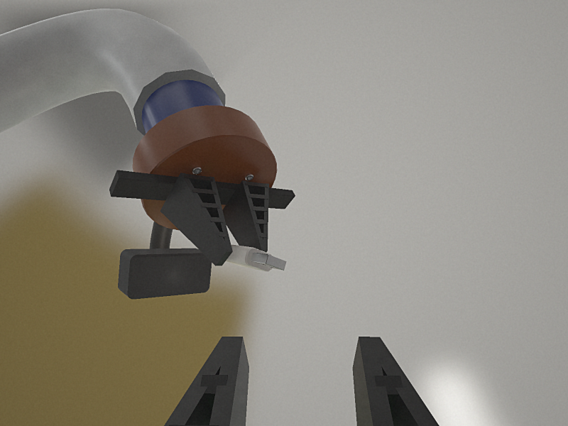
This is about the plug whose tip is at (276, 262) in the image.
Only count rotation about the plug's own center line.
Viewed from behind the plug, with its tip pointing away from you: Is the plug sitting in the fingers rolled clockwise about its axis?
no

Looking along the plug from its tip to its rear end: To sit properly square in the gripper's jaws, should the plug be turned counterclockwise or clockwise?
counterclockwise

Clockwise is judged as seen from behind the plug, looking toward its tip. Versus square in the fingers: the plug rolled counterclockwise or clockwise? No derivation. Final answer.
counterclockwise
